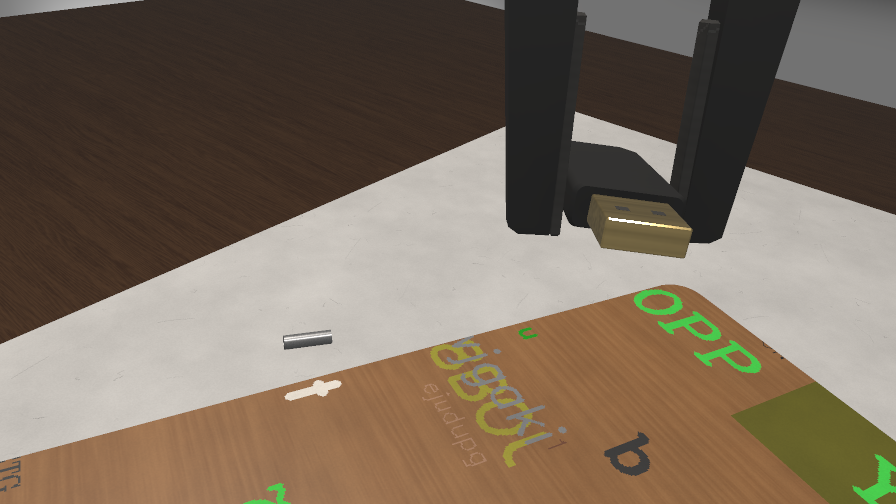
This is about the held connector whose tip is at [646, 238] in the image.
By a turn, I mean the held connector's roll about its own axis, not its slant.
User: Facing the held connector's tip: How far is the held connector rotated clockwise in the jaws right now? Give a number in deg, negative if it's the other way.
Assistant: 4.0
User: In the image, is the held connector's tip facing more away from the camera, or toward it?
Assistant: Toward
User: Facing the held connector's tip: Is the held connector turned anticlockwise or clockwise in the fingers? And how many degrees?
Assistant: 4.0 degrees clockwise
